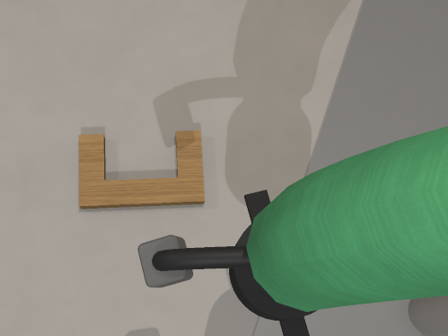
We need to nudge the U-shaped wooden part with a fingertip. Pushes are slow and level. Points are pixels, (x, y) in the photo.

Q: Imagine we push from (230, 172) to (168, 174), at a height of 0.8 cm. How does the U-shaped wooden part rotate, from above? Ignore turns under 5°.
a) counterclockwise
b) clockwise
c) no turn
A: c

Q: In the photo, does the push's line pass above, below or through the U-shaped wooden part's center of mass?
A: Through it

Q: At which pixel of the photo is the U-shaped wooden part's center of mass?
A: (141, 177)
